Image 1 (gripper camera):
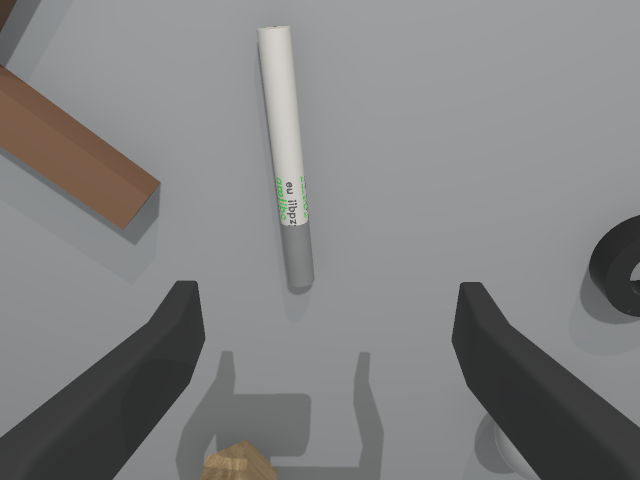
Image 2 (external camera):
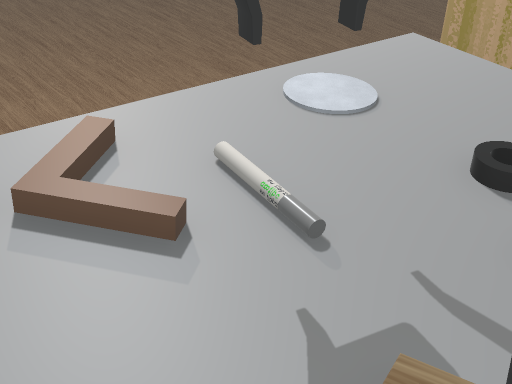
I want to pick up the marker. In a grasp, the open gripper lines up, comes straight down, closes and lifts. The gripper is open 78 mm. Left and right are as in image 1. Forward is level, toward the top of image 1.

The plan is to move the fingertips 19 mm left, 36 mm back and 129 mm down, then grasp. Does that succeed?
Yes

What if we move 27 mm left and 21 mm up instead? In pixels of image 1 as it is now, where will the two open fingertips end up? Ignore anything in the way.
[87, 355] and [374, 358]

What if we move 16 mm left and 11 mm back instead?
[157, 339] and [401, 341]

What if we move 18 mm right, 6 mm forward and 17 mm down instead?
[265, 268] and [500, 269]

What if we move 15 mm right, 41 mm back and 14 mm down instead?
[263, 379] and [472, 381]
